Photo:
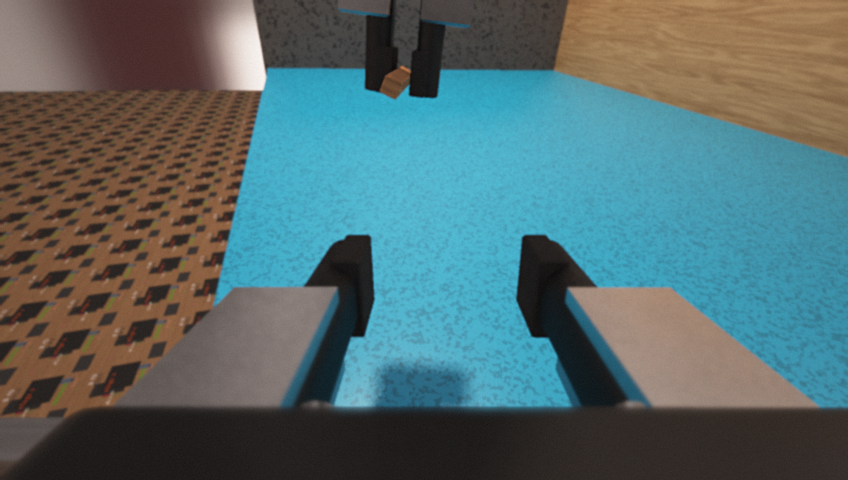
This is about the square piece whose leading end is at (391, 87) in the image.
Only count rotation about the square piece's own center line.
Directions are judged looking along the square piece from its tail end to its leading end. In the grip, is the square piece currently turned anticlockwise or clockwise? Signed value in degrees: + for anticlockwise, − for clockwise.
19
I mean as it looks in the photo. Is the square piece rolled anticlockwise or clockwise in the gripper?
Clockwise
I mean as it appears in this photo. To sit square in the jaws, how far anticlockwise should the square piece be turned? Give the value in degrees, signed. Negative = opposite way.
19
